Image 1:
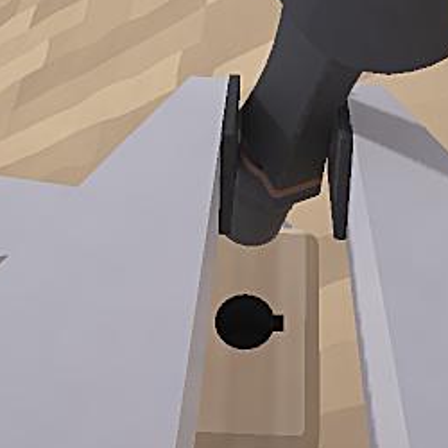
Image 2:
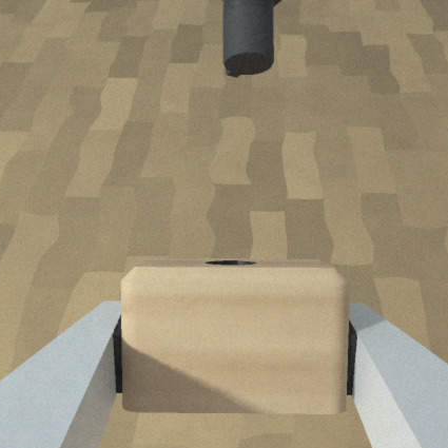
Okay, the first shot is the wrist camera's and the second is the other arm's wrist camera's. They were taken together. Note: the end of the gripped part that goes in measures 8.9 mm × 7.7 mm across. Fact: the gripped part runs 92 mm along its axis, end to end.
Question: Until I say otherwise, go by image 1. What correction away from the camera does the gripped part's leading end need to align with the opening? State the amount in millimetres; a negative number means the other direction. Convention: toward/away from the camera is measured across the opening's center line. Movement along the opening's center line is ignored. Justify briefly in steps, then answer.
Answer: Image 1: tip at (247, 217), opening at (244, 321)
Image 2: tip at (248, 64), opening at (230, 262)
Let g be the gap along the axis, d the offset away from image 1's camera, and s the offset to the right in image 1
s ≈ 0.0 mm
In image 1 it looks 11.1 mm out along the axis: 0.44 g + 0.9 d = 11.1
In image 2 it looks 29.8 mm out along the axis: 1.0 g + 0.08 s = 29.8
Solving: g = 29.8 mm, d = -2.2 mm
So: 2.2

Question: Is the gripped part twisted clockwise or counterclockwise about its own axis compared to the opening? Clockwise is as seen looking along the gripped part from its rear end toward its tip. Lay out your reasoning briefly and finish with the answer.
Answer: Across its tip, its midline runs from (232, 189) to (263, 245)
Matched to the opening, that would run from (249, 188) to (246, 247)
So it's rolled about 30° counterclockwise
So: Counterclockwise

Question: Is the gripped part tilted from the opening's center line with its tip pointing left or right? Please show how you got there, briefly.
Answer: Tip at (247, 217)
30 mm back along its center line: (323, 40)
If it were straight, that would be at (252, 34)
The difference has a component of 71.2 px right
At about 11.32 px/mm, that's 71.2 / 11.32 = 6.3 mm
Its rear end leans asin(6.3 / 30) = 12° that way, so its tip points left
So: Left
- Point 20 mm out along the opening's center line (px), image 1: (246, 244)
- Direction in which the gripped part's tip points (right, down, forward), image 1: [-0.23, 0.64, 0.73]
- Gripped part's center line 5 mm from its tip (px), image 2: (248, 32)
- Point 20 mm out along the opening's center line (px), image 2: (231, 131)
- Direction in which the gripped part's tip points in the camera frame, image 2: [0.00, 1.00, -0.09]
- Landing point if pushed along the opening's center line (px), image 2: (246, 262)
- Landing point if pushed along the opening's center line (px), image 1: (244, 338)

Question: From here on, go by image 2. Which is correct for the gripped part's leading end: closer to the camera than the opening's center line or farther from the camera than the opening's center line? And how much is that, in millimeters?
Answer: 0.2 mm farther
